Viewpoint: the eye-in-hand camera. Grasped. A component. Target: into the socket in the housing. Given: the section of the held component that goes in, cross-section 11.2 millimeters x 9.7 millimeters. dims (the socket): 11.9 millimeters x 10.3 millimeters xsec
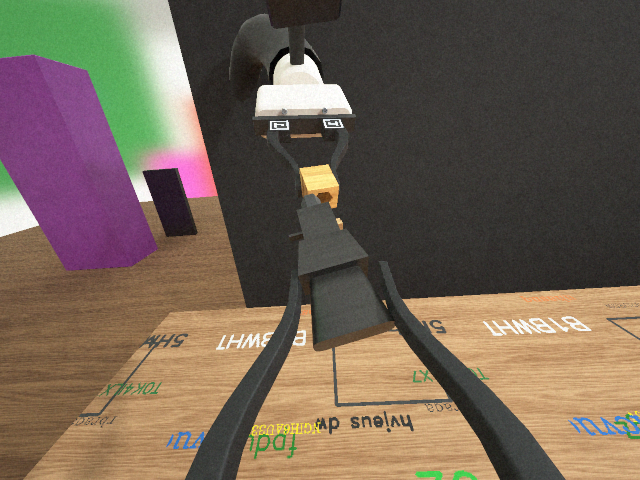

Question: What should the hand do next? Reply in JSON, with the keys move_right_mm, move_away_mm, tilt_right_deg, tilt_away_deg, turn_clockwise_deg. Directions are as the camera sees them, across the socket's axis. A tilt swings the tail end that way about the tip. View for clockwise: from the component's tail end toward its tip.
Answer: {"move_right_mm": 7.4, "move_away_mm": 6.5, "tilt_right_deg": 1, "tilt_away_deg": 3, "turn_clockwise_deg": 9}
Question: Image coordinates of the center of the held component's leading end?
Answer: [309, 200]
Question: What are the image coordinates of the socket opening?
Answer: [323, 199]
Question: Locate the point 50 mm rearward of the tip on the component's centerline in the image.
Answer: [333, 271]
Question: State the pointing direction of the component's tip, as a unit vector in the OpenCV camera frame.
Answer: [-0.24, -0.74, 0.63]
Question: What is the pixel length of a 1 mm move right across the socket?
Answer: 1.7
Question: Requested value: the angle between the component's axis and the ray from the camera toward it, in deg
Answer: 41°
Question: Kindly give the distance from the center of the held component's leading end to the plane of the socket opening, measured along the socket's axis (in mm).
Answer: 3 mm
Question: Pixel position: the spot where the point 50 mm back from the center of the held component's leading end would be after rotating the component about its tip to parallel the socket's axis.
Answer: [336, 273]
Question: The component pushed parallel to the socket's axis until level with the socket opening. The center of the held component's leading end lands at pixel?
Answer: [308, 196]
